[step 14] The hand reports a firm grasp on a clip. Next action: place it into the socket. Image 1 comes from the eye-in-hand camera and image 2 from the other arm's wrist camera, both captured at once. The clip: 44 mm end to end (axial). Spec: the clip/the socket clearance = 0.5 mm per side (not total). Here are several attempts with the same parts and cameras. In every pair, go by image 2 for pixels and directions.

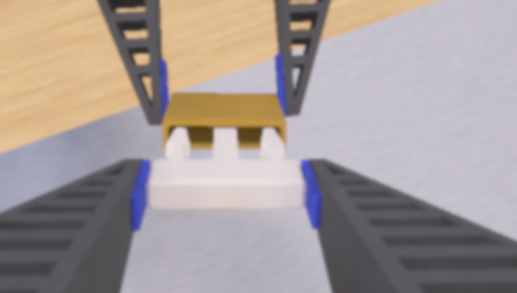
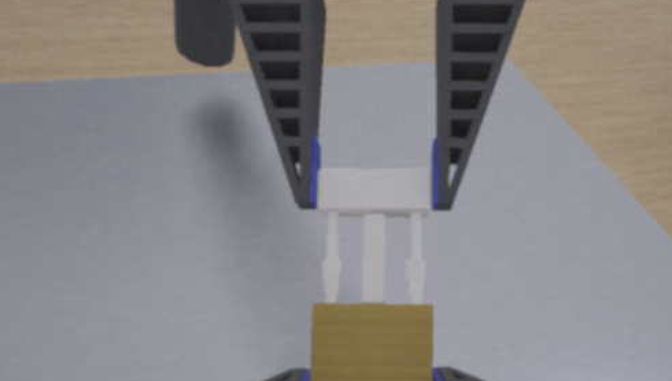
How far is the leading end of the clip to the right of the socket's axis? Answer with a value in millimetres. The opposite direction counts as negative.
0.0
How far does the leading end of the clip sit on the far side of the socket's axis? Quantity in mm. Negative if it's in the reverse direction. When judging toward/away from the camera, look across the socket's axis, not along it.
0.0
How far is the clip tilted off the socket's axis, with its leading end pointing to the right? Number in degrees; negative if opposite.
0
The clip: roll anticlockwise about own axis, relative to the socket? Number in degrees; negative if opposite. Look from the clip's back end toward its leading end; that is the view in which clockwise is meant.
0
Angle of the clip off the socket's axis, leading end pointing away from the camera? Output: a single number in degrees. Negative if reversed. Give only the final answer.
0
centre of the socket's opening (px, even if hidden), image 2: (373, 305)
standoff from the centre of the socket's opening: 0.2 mm

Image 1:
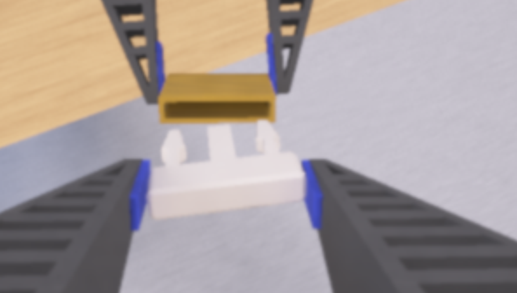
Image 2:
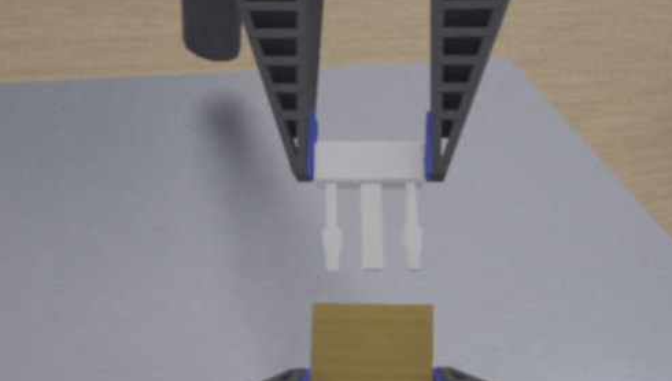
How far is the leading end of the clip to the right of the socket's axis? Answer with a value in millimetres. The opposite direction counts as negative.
-0.2
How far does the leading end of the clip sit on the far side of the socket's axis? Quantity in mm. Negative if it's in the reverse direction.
3.7
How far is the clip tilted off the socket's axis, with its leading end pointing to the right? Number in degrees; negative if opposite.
3
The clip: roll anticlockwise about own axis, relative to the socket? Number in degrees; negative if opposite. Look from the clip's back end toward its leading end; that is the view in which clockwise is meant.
5
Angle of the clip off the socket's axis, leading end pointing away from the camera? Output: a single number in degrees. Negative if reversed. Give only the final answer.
-2
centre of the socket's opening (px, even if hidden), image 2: (373, 305)
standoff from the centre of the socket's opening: 11.7 mm

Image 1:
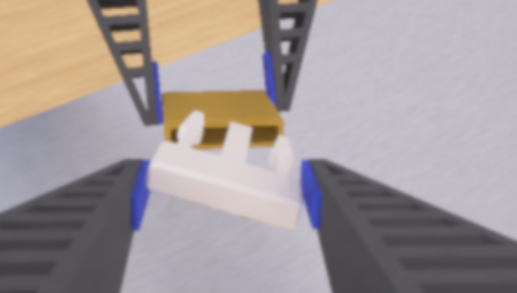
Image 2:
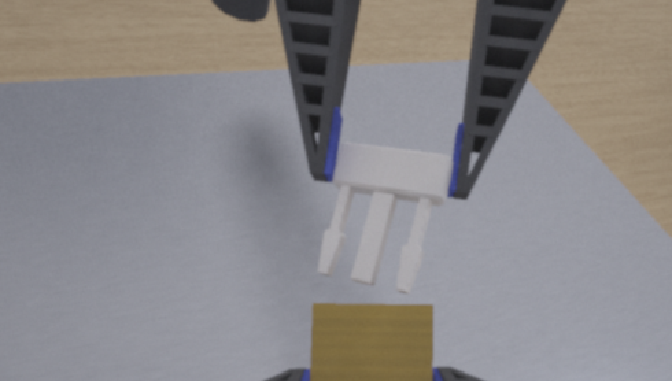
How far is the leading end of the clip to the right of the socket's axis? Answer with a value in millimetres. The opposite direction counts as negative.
-3.5
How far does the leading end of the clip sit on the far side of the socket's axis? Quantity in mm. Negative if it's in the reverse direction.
-3.6
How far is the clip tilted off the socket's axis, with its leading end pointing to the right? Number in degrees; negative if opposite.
-14
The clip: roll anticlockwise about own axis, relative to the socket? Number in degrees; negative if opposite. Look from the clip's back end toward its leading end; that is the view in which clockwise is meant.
-14
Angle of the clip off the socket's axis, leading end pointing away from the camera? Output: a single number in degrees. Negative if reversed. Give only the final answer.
1
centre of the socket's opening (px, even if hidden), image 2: (373, 305)
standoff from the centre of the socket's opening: 6.6 mm

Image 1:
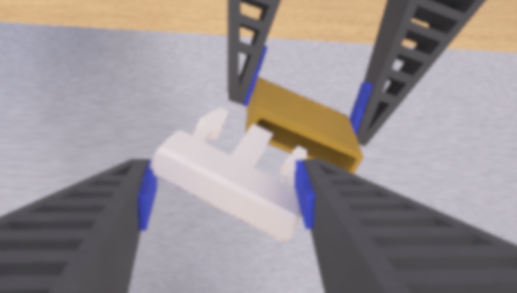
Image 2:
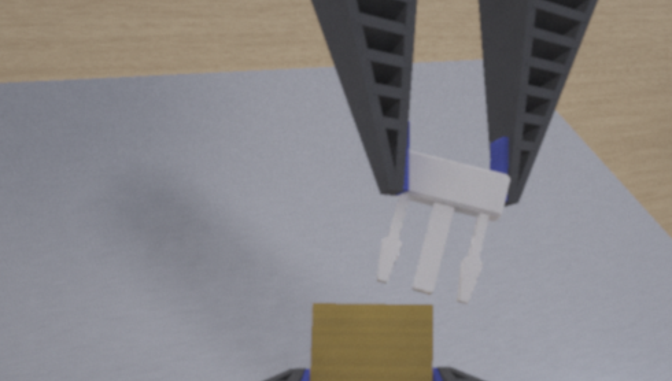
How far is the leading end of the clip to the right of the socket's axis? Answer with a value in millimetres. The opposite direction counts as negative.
15.5
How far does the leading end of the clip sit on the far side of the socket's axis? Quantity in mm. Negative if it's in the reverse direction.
0.7
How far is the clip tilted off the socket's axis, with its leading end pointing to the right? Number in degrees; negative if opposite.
-14
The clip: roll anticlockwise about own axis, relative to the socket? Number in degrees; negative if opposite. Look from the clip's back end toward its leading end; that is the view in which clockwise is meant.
1
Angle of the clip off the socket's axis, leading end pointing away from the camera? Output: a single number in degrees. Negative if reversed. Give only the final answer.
0
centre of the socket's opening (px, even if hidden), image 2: (373, 305)
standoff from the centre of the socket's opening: 4.5 mm

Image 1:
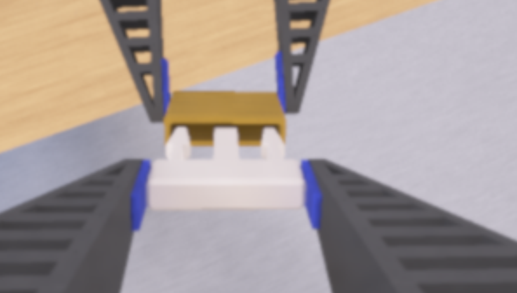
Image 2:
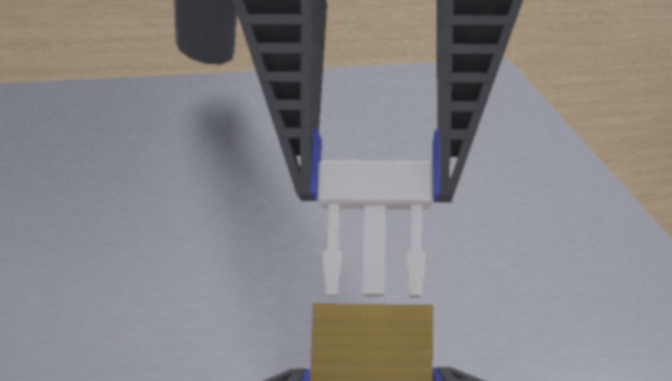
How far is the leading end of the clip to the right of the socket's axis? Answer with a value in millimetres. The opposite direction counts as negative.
0.0
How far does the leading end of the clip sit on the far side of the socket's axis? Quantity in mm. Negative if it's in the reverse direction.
0.0
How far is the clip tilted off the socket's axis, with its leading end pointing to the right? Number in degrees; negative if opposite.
0
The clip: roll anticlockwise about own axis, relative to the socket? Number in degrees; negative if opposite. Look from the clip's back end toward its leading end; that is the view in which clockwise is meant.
0
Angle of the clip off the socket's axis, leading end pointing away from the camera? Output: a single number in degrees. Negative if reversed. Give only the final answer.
0
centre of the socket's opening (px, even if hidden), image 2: (373, 305)
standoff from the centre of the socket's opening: 3.0 mm
